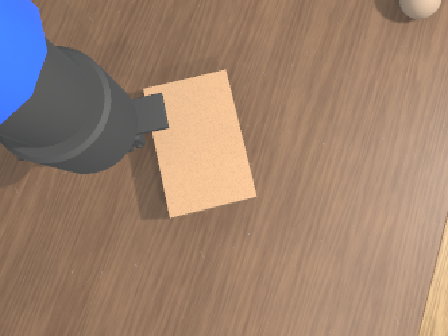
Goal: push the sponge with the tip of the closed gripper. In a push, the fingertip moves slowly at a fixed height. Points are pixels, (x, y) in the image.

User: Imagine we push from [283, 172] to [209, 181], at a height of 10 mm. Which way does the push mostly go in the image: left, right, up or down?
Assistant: left

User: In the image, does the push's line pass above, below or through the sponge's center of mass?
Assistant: Below it

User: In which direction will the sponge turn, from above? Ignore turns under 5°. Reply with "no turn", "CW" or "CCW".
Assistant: CW
